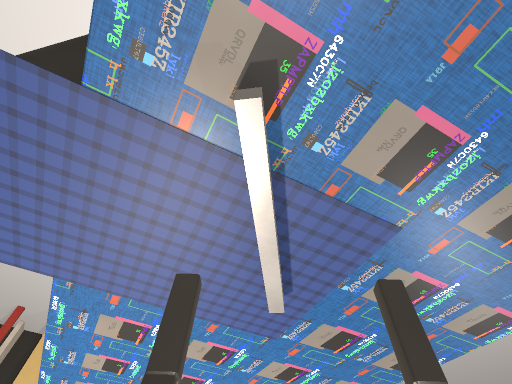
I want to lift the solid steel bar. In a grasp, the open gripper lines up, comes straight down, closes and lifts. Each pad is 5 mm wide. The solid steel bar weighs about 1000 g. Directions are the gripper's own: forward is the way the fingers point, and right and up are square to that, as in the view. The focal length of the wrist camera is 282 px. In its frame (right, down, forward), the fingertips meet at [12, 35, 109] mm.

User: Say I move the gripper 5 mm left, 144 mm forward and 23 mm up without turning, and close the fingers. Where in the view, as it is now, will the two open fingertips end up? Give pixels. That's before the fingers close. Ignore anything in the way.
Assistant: [227, 98] and [316, 99]

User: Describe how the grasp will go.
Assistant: It swings in the fingers, since they grip too far from its center of mass.

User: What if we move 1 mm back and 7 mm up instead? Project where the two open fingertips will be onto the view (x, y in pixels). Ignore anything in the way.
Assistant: [198, 270] and [380, 275]

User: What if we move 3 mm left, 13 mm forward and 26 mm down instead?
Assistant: [206, 289] and [346, 294]

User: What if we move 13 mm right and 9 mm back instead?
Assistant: [232, 302] and [420, 308]

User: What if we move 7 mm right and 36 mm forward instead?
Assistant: [228, 218] and [365, 221]

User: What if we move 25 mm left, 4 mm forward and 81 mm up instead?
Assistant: [57, 48] and [346, 50]

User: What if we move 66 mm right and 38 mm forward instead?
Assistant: [349, 218] and [489, 221]

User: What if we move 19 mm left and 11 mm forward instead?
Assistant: [161, 255] and [320, 259]
